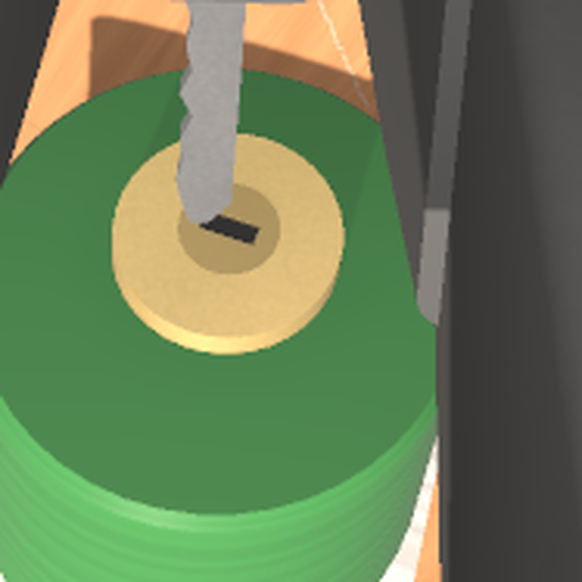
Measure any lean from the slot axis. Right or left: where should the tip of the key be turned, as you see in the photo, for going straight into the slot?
left
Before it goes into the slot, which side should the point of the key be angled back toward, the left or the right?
It should be angled back toward the left.
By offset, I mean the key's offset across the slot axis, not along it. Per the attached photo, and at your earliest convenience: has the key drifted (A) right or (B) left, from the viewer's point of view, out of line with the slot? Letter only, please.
B
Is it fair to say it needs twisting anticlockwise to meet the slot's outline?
No
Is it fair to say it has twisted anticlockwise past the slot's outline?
Yes
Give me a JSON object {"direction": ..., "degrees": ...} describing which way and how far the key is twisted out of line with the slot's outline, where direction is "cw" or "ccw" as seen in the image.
{"direction": "ccw", "degrees": 18}
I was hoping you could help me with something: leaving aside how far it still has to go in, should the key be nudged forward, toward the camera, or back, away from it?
back
